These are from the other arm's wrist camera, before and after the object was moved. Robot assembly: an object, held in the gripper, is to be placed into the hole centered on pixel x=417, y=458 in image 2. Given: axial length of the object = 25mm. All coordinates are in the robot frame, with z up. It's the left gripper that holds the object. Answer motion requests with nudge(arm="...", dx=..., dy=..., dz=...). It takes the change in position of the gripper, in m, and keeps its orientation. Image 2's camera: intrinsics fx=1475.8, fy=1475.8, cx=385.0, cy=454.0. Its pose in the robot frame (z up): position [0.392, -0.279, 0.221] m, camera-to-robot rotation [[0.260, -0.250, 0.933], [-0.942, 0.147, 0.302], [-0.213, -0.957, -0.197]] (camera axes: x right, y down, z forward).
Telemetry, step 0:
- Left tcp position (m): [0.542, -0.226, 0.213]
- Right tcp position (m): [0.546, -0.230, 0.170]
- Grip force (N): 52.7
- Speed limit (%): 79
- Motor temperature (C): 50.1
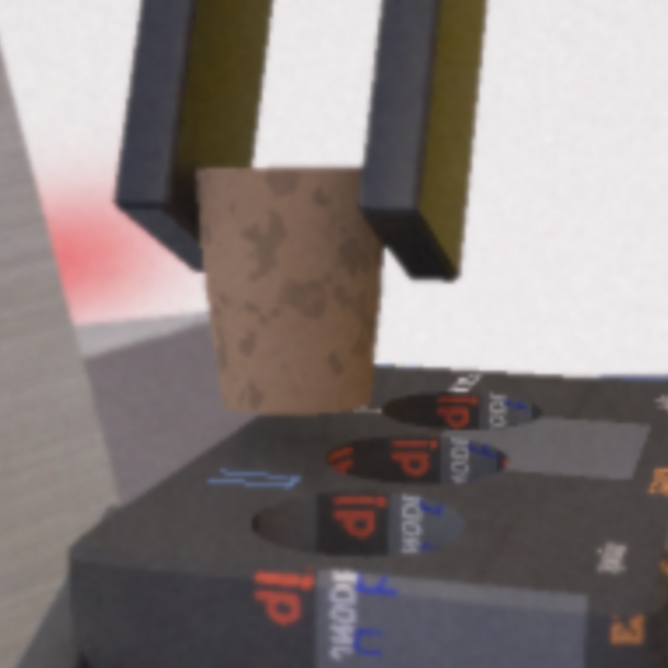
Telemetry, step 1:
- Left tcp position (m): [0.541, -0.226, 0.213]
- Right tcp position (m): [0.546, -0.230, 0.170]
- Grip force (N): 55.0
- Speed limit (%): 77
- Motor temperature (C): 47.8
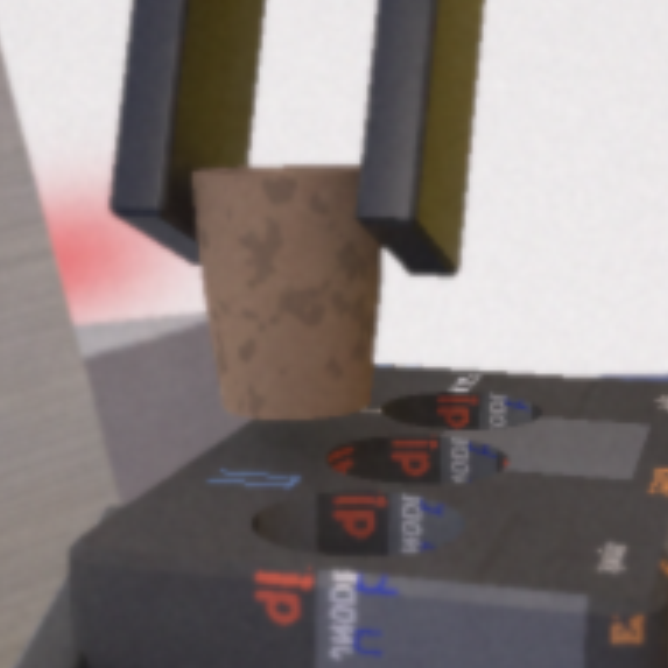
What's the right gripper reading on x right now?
0.546
